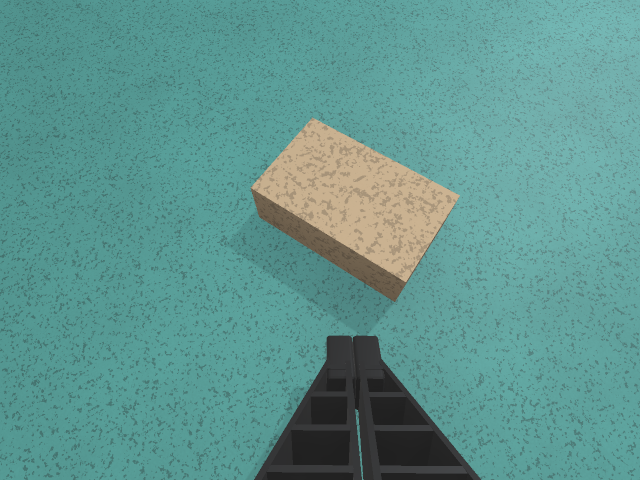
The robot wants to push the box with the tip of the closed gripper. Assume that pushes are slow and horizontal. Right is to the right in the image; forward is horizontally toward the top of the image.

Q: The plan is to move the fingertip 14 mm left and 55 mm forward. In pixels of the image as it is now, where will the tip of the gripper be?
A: [314, 215]

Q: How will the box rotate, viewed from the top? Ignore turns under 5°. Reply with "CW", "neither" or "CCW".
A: CW
